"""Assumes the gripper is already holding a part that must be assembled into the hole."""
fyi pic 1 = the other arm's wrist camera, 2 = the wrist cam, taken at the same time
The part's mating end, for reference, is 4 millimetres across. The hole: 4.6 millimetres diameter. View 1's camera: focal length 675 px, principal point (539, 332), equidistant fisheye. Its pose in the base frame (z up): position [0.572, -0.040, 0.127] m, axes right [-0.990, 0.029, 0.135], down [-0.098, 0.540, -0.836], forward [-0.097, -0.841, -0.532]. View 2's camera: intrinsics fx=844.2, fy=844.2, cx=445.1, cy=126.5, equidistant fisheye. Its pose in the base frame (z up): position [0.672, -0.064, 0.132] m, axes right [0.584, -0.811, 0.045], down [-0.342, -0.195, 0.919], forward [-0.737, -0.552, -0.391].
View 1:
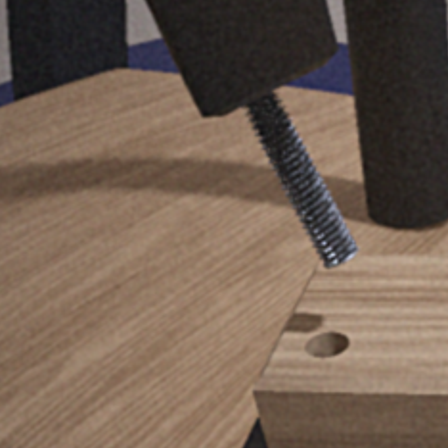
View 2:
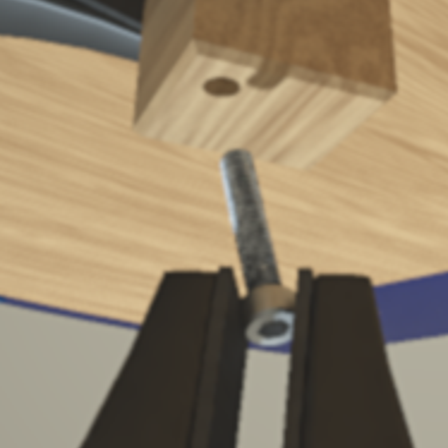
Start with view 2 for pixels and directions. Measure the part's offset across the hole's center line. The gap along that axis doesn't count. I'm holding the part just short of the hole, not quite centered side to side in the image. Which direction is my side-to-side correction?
Leftward.

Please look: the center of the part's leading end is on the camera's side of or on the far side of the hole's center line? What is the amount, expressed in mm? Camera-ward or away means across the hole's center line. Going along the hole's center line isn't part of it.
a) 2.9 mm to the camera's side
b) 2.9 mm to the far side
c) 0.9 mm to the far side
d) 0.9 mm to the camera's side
b

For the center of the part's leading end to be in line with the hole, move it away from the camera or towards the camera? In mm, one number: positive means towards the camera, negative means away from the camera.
2.9

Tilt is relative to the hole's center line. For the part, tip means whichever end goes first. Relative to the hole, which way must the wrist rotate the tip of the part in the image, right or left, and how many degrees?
Right, 8 degrees

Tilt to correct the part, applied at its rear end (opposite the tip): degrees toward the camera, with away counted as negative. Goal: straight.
-20°

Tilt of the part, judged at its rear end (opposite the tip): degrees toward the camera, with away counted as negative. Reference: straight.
20°
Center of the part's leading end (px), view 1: (342, 258)
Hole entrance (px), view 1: (327, 344)
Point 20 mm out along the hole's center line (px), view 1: (299, 150)
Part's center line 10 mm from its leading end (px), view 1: (294, 168)
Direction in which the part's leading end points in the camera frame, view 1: [0.34, 0.79, 0.51]
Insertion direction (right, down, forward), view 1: [-0.03, 0.84, 0.54]
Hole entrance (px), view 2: (221, 87)
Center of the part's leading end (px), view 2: (236, 159)
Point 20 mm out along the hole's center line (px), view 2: (218, 246)
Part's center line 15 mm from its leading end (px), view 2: (257, 257)
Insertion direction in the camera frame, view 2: [-0.10, -0.88, 0.47]
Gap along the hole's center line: 8.1 mm
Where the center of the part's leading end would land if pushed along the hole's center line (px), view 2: (237, 100)
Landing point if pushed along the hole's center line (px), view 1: (351, 329)
